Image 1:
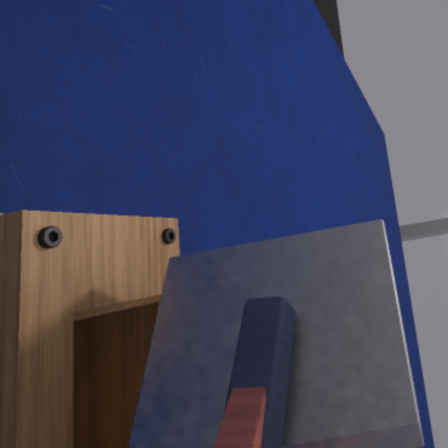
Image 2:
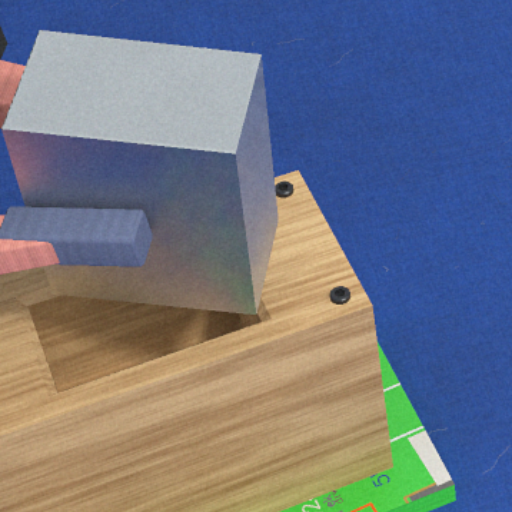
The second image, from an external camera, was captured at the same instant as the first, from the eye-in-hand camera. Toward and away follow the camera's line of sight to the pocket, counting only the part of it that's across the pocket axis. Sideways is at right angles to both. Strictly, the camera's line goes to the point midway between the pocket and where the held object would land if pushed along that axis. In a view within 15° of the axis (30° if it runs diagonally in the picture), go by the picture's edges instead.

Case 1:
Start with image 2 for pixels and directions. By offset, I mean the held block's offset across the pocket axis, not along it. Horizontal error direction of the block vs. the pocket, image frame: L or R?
R
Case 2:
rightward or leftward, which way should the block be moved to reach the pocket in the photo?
leftward
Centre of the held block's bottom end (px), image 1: (176, 366)
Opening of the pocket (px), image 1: (130, 409)
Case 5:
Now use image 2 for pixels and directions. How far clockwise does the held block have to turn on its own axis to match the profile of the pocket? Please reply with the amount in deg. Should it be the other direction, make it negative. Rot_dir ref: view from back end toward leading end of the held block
-30.0
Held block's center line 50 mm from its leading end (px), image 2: (137, 103)
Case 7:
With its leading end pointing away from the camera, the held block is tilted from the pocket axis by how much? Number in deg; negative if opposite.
+8.7
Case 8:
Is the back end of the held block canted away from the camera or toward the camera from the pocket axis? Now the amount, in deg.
Toward, 8.7 deg
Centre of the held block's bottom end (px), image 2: (168, 257)
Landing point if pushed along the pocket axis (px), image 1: (129, 372)
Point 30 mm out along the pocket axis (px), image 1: (247, 396)
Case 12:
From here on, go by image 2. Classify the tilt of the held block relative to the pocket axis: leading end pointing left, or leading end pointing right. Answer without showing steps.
Left
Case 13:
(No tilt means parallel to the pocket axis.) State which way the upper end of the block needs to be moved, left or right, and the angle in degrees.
Left, 1.7 degrees
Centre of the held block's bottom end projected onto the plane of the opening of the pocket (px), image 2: (178, 296)
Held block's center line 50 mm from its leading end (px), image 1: (385, 329)
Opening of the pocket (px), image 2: (142, 308)
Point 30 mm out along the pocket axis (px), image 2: (115, 211)
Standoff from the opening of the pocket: 12.5 mm
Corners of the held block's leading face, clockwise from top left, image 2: (83, 200), (278, 221), (256, 315), (52, 295)
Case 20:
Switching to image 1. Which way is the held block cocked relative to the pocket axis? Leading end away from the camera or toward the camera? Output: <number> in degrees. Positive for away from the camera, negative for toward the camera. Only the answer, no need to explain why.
-8.4
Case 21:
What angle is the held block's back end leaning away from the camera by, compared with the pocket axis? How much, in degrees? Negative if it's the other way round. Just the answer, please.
+8.4
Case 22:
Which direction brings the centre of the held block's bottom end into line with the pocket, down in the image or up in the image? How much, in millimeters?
Down, 7.8 mm
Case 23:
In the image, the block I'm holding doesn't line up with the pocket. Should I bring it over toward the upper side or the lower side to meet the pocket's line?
lower
